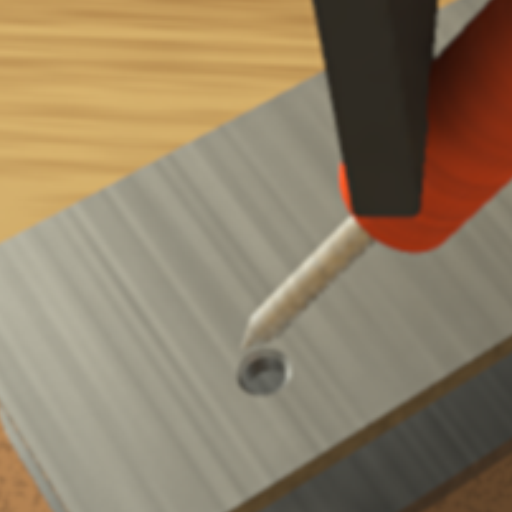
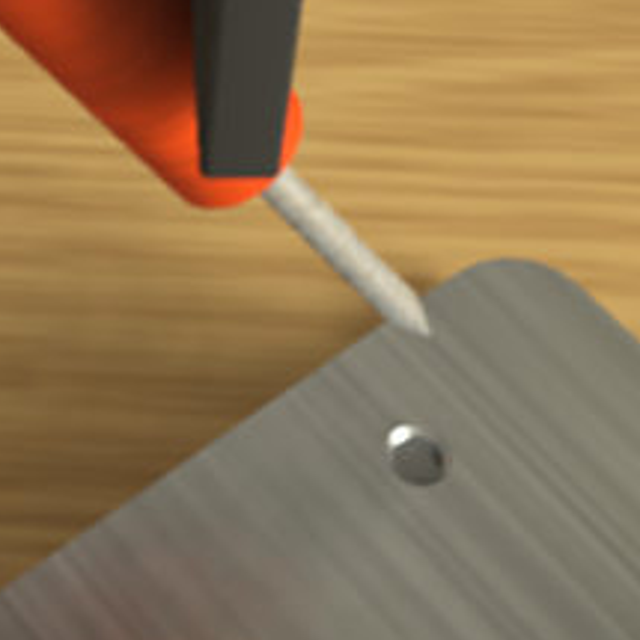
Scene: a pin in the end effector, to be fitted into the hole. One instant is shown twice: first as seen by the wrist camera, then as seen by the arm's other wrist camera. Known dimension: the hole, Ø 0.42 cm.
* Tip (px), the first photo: [243, 348]
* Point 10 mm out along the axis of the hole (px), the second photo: [434, 392]
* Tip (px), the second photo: [427, 333]
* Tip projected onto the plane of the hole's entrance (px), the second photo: [410, 407]
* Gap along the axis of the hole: 11.4 mm
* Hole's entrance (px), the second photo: [418, 455]
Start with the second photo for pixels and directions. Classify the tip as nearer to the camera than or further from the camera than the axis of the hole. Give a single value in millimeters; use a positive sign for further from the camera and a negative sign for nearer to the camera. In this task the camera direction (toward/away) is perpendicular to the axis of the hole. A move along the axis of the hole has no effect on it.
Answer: 4.1
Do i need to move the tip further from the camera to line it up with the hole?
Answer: No
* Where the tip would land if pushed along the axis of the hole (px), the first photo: [260, 412]
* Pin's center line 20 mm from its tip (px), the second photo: [300, 207]
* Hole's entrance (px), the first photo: [264, 372]
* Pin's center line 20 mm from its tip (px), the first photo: [345, 246]
